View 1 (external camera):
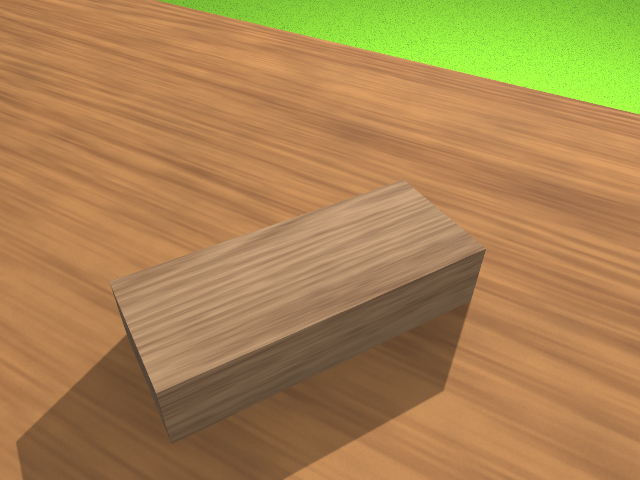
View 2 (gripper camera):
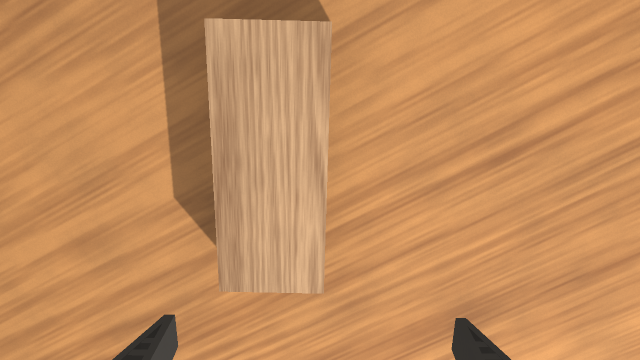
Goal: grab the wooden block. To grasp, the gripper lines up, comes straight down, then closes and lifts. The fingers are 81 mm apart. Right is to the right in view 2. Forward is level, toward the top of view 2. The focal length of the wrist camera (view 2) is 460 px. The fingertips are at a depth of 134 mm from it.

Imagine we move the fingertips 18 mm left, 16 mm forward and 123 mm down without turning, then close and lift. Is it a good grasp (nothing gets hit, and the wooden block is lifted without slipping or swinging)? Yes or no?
Yes
